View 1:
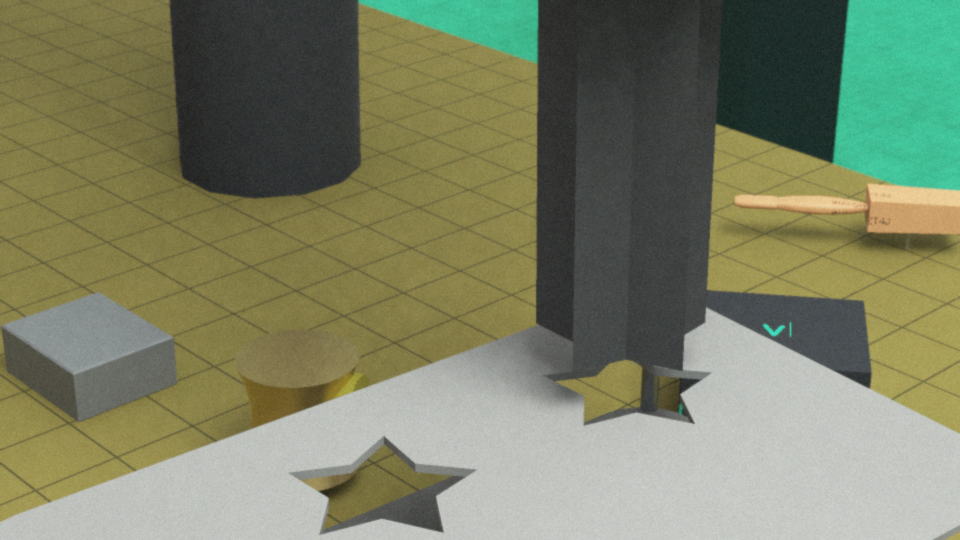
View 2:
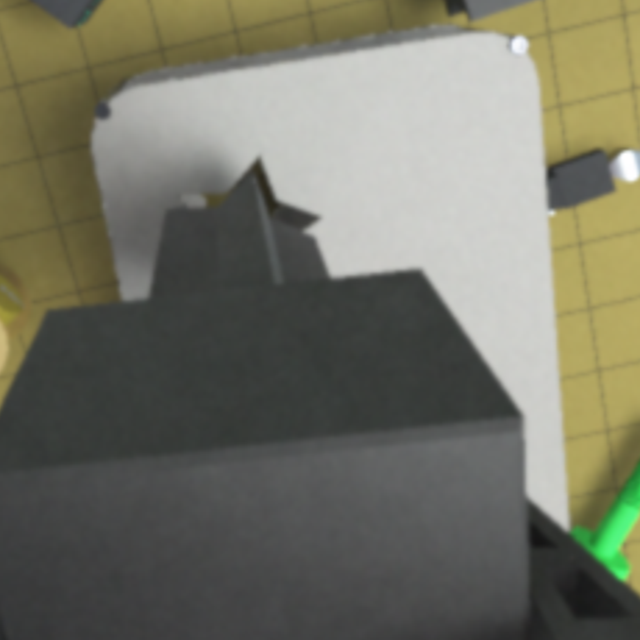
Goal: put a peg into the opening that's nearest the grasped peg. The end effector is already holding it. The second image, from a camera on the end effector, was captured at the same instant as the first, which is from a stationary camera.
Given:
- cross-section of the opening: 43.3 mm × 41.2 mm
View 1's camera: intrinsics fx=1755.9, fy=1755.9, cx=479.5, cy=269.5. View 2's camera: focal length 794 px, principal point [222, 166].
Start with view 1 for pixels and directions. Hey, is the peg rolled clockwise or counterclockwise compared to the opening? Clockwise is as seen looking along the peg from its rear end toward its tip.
Clockwise

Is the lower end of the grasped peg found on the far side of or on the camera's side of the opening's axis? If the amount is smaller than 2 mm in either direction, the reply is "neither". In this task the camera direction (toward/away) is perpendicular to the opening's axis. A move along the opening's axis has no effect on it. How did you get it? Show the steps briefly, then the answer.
View 1: tip at [622, 336], opening at [630, 387]
View 2: tip at [236, 245], opening at [246, 229]
Let g be the gap along the axis, d the offset away from view 1's camera, and s the offset to the right in view 1
s ≈ -2.5 mm
In view 1 it looks 12.5 mm out along the axis: 0.87 g + 0.48 d = 12.5
In view 2 it looks 4.1 mm out along the axis: 0.3 g - 0.64 d - 0.71 s = 4.1
Solving: g = 13.0 mm, d = 2.5 mm
Answer: Far side

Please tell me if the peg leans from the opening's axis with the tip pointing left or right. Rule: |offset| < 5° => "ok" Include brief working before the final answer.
Tip at [622, 336]
50 mm back along its center line: [628, 146]
If it were straight, that would be at [630, 146]
The difference has a component of 2.4 px left
At about 4.29 px/mm, that's 2.4 / 4.29 = 0.6 mm
Its rear end leans asin(0.6 / 50) = 1° that way, so its tip points right
Answer: ok

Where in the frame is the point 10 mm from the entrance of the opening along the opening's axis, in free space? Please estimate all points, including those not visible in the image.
[632, 351]

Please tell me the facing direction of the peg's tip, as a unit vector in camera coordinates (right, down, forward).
[0.01, 0.90, 0.43]

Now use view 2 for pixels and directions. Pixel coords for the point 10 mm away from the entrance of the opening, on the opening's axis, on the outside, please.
[248, 239]

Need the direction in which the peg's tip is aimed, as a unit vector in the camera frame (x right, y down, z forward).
[-0.01, -0.24, 0.97]

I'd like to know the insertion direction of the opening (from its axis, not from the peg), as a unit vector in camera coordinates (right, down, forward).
[-0.01, -0.23, 0.97]

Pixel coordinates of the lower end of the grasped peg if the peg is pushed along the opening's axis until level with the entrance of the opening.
[234, 231]

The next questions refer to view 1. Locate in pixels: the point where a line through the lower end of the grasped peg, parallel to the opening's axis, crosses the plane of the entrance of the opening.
[620, 382]

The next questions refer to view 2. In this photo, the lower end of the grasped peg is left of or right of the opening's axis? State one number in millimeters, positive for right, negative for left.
-3.5
